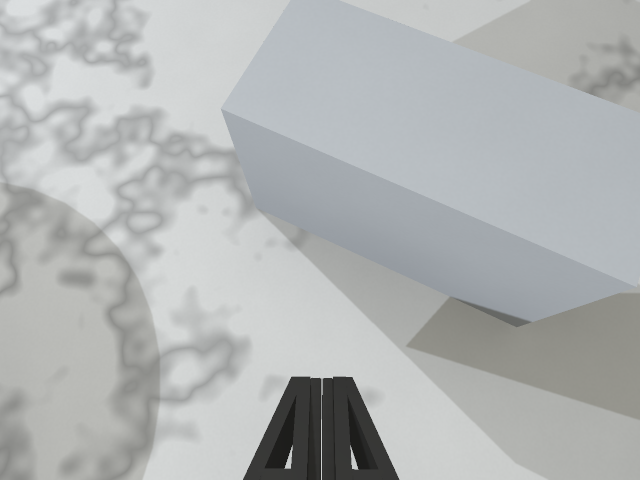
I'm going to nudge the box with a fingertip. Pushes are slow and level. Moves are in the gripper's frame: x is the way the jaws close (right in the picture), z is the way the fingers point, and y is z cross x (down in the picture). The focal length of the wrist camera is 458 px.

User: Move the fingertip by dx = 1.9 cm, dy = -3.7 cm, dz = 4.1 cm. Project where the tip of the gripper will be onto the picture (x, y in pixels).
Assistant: [392, 175]

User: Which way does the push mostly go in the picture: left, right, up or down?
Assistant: up

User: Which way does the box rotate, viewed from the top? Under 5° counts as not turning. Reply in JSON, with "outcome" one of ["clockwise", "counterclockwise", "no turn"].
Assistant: {"outcome": "clockwise"}
